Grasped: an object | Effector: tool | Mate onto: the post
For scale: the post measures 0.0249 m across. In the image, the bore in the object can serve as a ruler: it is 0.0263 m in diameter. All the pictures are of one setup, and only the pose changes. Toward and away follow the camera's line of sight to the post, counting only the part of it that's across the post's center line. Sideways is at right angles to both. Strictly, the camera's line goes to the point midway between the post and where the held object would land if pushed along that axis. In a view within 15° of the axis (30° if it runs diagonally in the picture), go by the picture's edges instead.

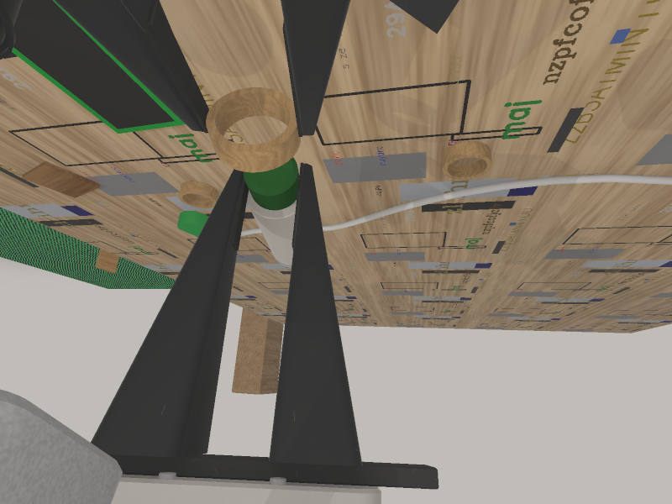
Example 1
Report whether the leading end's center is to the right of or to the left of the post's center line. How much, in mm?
left, 1.2 mm
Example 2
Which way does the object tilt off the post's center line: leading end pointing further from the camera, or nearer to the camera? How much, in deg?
nearer, 10°
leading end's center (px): (257, 139)
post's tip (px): (270, 168)
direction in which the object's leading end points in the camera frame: [-0.02, 0.49, 0.87]

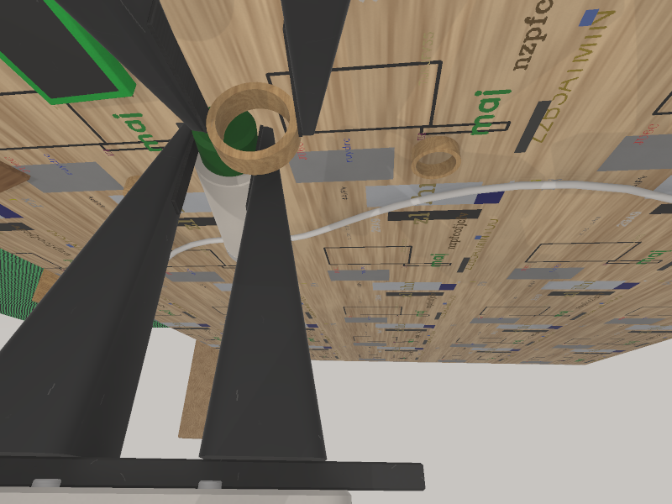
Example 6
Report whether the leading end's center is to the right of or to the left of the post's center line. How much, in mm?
right, 12.0 mm
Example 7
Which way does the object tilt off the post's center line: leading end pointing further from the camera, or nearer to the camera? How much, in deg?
further, 5°
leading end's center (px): (258, 137)
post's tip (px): (223, 123)
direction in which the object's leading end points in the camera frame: [0.00, 0.31, 0.95]

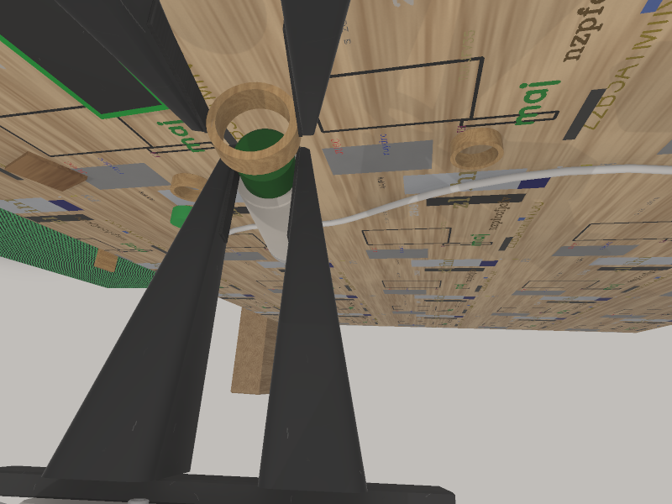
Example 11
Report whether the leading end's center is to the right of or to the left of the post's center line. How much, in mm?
0.0 mm
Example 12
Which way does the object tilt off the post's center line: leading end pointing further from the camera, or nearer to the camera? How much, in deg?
0°
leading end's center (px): (258, 137)
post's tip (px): (262, 151)
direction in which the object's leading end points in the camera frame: [0.00, 0.31, 0.95]

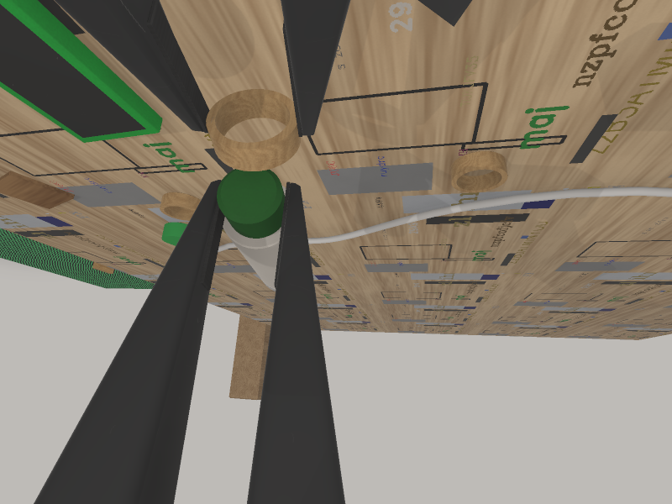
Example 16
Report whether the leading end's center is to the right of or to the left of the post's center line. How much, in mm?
right, 10.0 mm
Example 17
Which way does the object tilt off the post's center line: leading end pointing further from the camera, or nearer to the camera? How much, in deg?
nearer, 13°
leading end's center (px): (257, 140)
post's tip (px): (248, 191)
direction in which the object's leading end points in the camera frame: [-0.01, 0.53, 0.84]

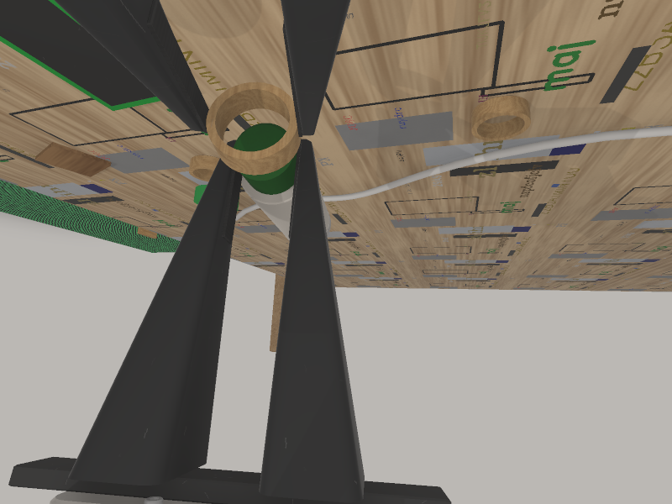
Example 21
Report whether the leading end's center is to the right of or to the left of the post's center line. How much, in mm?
right, 1.1 mm
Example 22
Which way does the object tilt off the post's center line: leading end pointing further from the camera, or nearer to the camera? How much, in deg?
nearer, 3°
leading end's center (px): (258, 137)
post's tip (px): (261, 148)
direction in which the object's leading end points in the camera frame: [0.00, 0.31, 0.95]

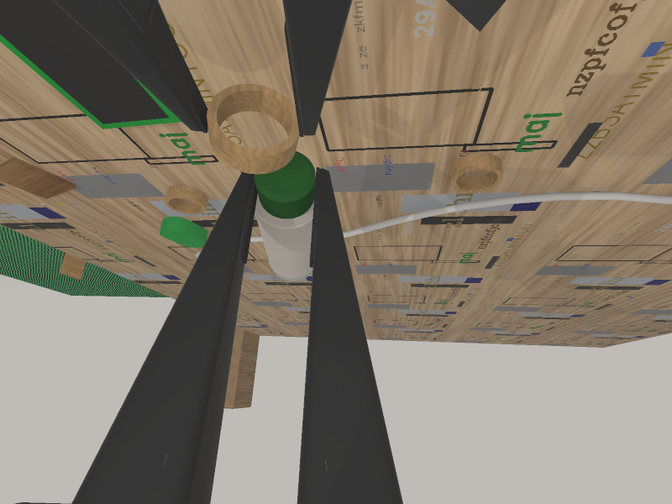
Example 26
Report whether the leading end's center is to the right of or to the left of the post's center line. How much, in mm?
left, 9.7 mm
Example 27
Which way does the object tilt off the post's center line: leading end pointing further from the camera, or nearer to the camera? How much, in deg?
nearer, 2°
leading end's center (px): (254, 138)
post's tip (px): (284, 172)
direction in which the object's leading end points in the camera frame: [-0.24, 0.39, 0.89]

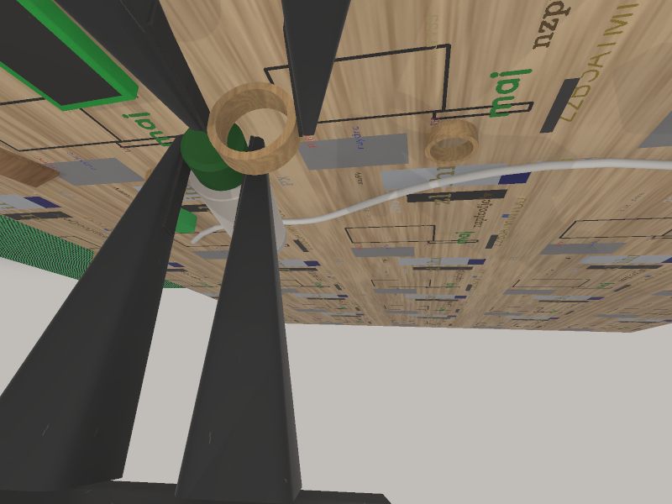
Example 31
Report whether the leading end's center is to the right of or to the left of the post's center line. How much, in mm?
right, 17.7 mm
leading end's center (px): (260, 137)
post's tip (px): (211, 140)
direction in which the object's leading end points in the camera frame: [0.12, 0.31, 0.94]

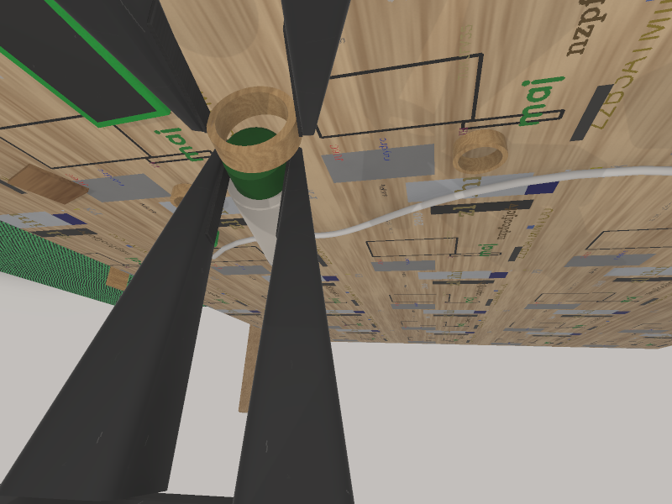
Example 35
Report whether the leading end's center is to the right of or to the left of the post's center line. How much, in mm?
right, 4.1 mm
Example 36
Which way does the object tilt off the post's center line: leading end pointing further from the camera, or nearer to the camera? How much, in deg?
nearer, 8°
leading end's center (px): (259, 139)
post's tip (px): (251, 149)
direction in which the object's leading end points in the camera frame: [0.09, 0.46, 0.88]
